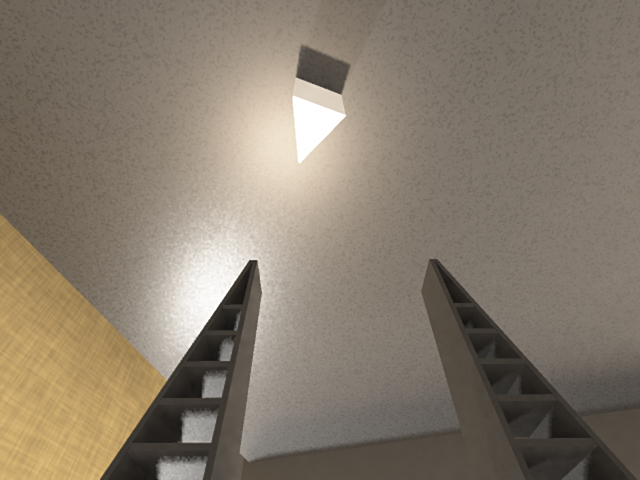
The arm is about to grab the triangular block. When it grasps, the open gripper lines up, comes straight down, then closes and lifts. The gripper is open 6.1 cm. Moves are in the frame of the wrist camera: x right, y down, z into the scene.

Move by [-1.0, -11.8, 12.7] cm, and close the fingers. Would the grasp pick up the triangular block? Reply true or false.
true

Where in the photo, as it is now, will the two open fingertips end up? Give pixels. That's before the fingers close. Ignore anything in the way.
[275, 95] and [360, 95]

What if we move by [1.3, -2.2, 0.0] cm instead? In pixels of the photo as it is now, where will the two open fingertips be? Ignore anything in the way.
[294, 217] and [459, 217]

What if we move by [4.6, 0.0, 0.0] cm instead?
[385, 276] and [550, 275]
